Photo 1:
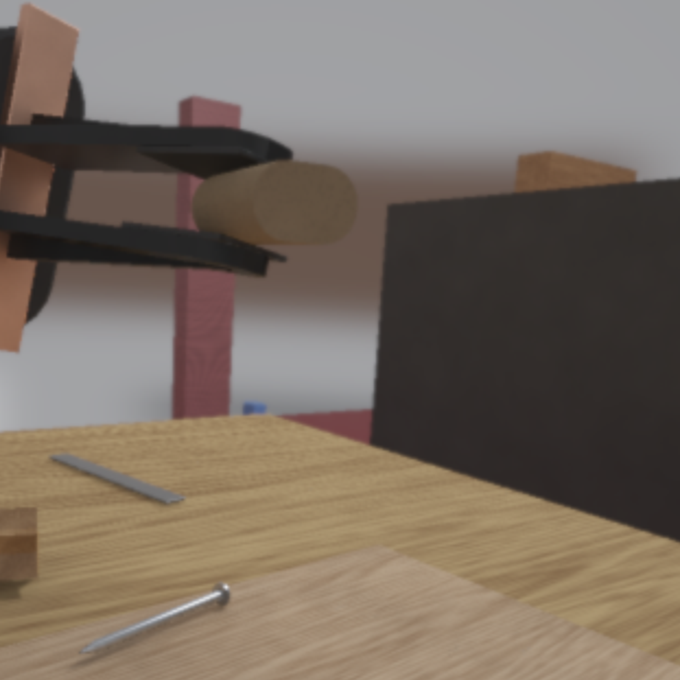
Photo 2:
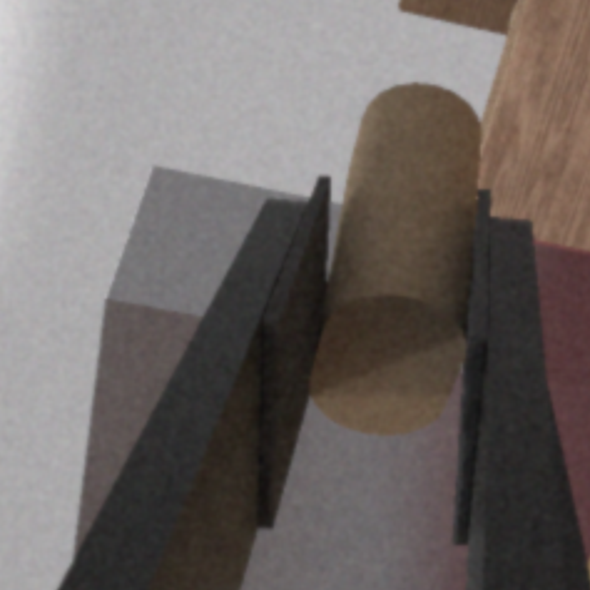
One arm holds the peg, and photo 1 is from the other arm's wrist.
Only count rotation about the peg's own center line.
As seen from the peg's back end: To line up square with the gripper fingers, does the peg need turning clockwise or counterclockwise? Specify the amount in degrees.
11° counterclockwise
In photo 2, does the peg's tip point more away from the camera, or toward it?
away
